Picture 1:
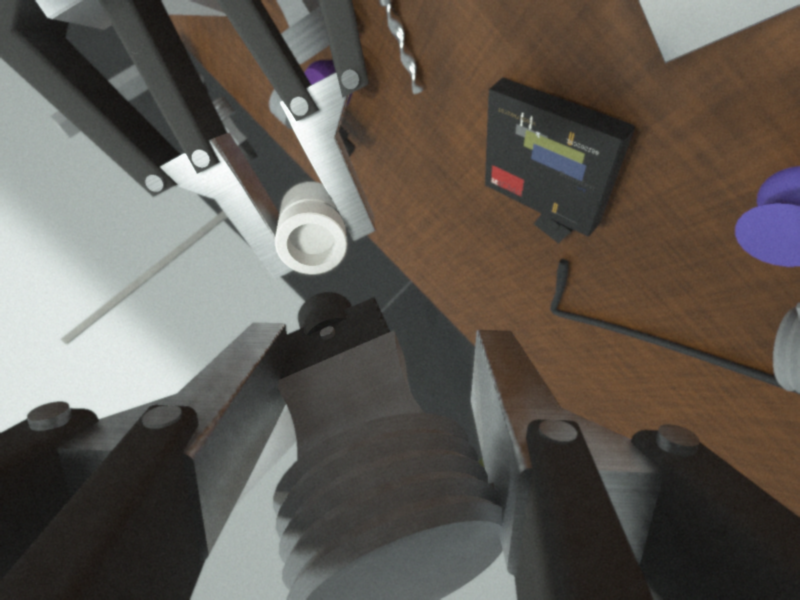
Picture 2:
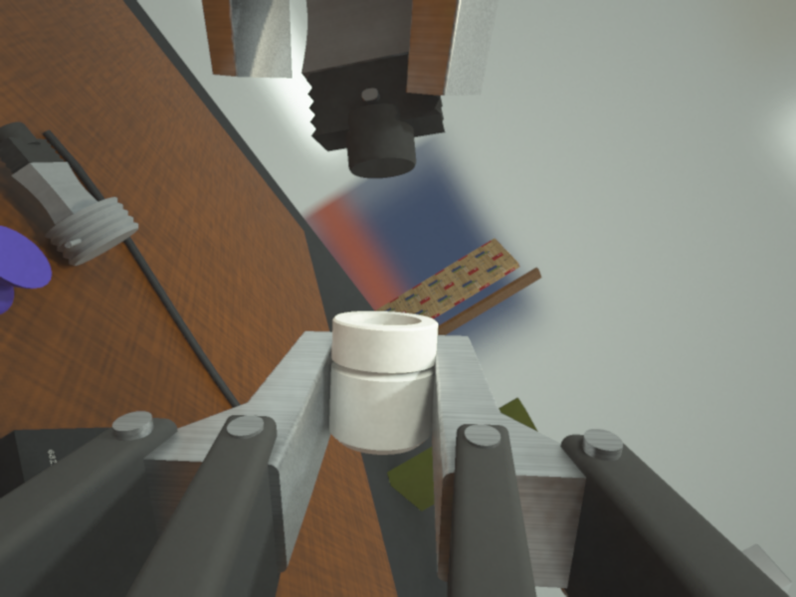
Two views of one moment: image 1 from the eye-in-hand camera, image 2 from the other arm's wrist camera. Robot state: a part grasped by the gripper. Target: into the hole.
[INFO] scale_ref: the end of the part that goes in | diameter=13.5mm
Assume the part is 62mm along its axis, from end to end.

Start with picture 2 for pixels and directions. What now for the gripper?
Swing the part's rear end 8.0° right and 8.2° toward the camera, pivoting on its tip. Move the part 2 mm right and 4 mm toward the camera. Then slide it straight in.
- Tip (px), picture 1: x=324, y=312
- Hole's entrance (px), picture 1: x=311, y=245
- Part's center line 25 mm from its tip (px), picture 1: x=348, y=389
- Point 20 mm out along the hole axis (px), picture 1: x=310, y=284
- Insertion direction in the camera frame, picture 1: [-0.13, -0.60, 0.79]
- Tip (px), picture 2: x=382, y=168
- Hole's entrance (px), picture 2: x=385, y=318
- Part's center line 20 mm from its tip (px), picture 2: x=373, y=69
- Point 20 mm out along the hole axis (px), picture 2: x=390, y=216
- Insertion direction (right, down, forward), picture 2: [-0.05, 0.99, 0.12]
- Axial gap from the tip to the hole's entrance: 29 mm
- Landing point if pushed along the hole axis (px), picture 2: x=375, y=315
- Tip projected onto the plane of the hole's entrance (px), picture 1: x=324, y=251
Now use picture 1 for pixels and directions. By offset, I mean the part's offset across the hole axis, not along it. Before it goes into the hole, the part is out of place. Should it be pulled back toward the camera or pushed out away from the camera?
Pulled back
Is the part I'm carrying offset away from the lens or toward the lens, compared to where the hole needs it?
It's offset away from the lens.
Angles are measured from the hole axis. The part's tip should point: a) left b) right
b
